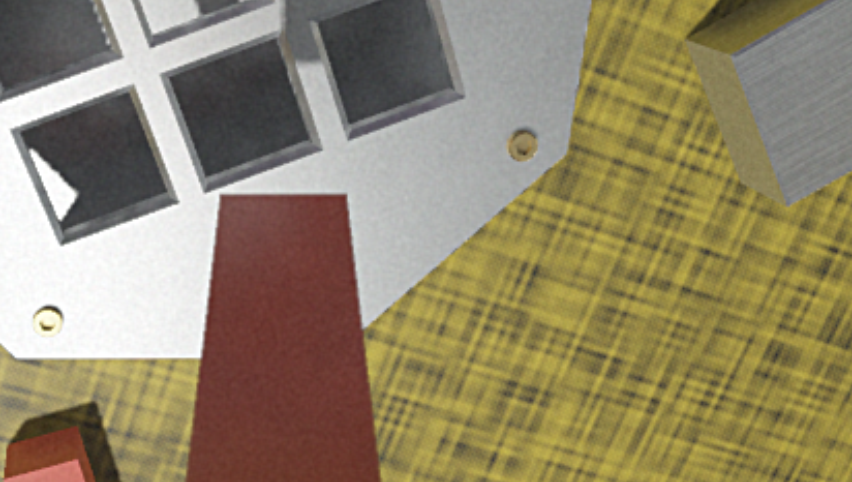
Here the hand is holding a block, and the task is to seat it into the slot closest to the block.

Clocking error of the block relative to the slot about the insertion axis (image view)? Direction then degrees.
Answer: CW 17.9 deg
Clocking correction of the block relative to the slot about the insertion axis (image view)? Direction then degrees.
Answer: CCW 17.9 deg
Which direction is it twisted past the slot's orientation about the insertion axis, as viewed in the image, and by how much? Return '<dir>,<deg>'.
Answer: clockwise,17.9
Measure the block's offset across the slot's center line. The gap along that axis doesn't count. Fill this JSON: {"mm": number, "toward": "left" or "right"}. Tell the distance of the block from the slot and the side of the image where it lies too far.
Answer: {"mm": 1, "toward": "left"}
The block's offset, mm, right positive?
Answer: -1 mm
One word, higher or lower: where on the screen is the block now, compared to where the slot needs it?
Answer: lower
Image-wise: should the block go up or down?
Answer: Up
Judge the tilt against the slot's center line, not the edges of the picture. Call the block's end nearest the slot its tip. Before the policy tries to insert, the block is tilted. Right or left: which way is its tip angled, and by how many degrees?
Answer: Right, 9.0 degrees
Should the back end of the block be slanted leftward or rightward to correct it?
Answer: It should be slanted rightward.
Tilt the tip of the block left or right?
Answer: Left
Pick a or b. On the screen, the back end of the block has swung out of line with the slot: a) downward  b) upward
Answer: a
